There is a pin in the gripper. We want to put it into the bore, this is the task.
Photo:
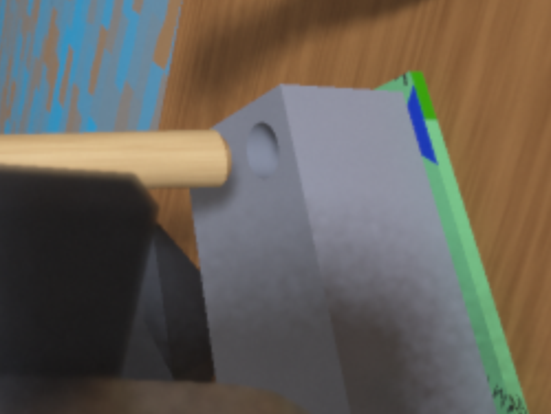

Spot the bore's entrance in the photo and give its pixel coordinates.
(262, 150)
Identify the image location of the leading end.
(223, 157)
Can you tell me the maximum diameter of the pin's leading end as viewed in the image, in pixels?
41 px
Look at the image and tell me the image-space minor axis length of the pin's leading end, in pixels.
16 px
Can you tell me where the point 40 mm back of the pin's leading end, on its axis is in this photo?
(51, 162)
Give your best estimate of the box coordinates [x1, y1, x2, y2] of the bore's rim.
[246, 122, 278, 179]
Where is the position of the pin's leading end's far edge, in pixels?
(215, 157)
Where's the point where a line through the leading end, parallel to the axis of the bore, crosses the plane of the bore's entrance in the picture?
(273, 160)
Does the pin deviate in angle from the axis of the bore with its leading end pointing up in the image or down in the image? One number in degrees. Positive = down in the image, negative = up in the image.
-5
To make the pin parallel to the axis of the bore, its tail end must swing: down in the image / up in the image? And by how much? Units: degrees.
Up, 5°
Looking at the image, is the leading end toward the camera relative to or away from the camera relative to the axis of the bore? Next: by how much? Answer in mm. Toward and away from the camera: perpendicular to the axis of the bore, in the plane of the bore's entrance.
Toward, 5 mm
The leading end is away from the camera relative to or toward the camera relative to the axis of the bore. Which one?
Toward
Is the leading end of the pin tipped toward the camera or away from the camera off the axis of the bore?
Toward
